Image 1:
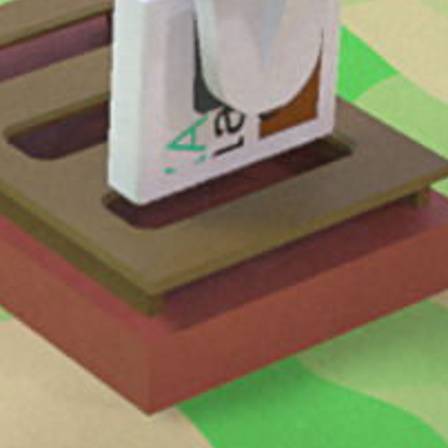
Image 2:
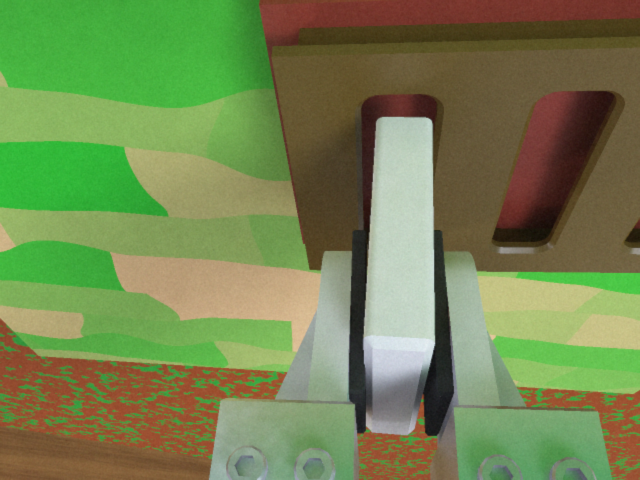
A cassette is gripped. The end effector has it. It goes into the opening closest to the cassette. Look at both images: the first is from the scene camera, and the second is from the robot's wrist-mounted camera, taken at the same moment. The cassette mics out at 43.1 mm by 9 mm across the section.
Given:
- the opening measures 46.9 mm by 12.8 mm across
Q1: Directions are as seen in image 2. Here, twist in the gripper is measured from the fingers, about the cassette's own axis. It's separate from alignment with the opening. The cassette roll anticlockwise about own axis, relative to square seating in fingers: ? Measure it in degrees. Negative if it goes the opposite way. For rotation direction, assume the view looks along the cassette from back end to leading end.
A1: 0
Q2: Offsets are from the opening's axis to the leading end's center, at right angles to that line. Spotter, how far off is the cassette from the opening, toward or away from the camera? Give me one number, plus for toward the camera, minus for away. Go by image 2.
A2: +1.5 mm
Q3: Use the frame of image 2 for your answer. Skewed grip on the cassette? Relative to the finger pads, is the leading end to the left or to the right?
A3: Right
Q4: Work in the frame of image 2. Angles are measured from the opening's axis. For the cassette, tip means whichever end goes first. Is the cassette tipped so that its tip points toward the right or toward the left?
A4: Its tip points toward the right.
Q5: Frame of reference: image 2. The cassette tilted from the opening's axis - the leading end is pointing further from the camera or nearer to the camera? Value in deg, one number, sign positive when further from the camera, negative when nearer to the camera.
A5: 0
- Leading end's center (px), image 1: [221, 161]
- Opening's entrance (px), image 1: [231, 173]
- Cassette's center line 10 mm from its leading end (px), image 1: [224, 110]
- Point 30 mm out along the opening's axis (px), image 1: [234, 15]
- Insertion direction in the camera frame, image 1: [0.01, 0.92, 0.40]
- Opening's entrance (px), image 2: [395, 187]
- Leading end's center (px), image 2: [399, 193]
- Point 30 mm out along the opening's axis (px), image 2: [398, 328]
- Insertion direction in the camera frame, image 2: [0.05, -0.84, 0.54]
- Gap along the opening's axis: 2.5 mm
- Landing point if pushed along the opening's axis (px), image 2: [398, 182]
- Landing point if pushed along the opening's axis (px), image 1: [221, 174]
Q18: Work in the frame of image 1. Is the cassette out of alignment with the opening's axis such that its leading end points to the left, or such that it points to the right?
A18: Left
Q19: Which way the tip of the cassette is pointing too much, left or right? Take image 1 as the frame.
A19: It points too much to the left.
